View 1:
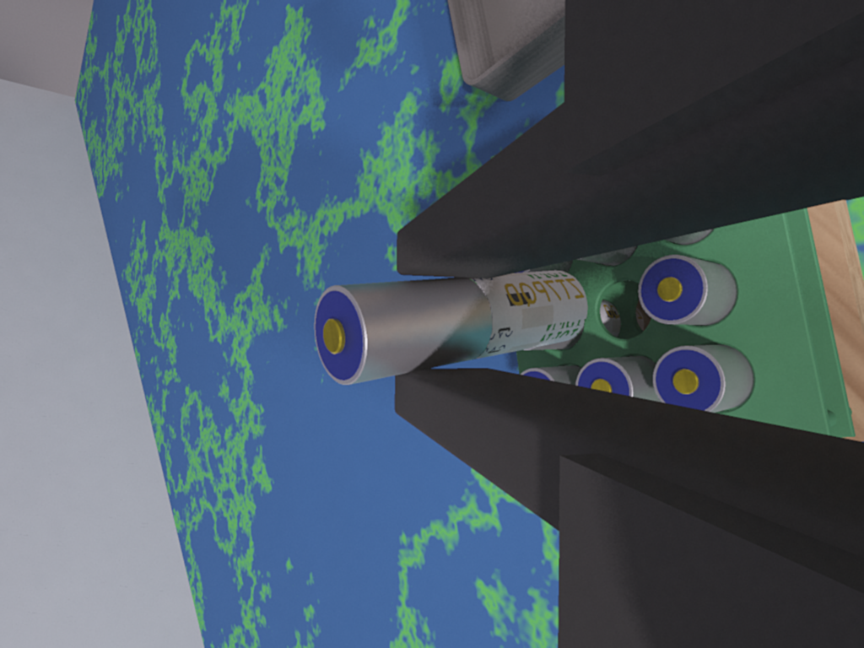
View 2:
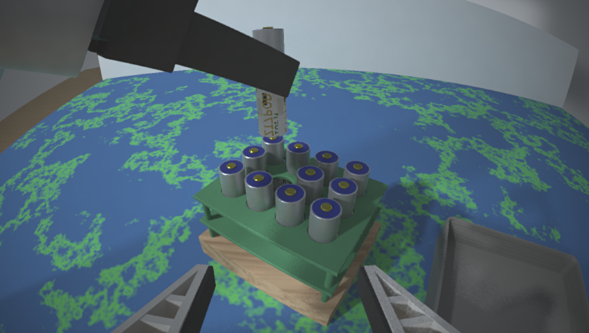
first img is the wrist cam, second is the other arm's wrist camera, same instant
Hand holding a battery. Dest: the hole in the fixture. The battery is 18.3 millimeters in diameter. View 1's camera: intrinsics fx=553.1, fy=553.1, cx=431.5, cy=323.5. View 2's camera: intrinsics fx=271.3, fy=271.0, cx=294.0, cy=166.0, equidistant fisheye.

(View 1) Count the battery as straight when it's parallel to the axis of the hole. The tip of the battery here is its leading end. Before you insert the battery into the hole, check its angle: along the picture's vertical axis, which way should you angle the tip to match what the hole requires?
Down
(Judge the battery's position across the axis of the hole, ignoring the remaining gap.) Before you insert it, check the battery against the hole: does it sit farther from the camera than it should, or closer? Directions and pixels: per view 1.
Closer
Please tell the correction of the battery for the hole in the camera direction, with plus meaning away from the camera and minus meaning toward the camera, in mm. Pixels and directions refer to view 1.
+5.9 mm
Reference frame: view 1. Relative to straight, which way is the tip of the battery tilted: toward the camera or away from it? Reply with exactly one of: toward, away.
toward
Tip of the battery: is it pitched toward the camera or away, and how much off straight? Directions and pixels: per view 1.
Toward, 3°
